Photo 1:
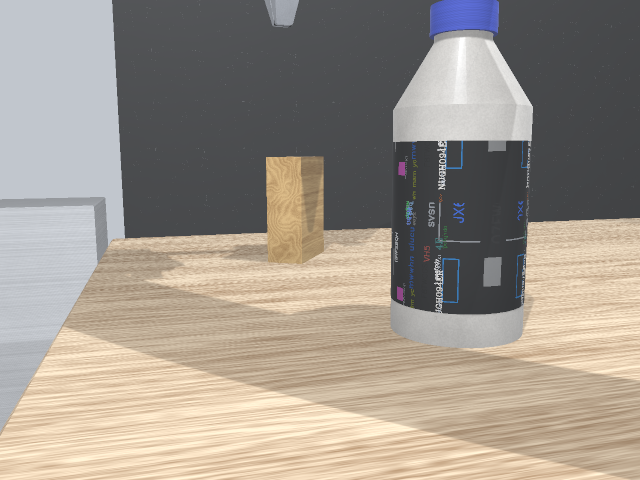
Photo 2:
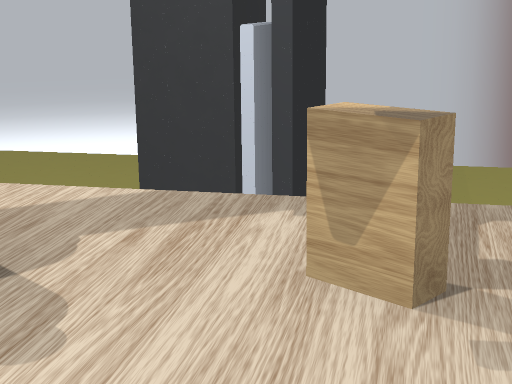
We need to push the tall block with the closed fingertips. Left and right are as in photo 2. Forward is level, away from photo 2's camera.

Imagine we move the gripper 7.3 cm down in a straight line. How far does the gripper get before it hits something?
All the way
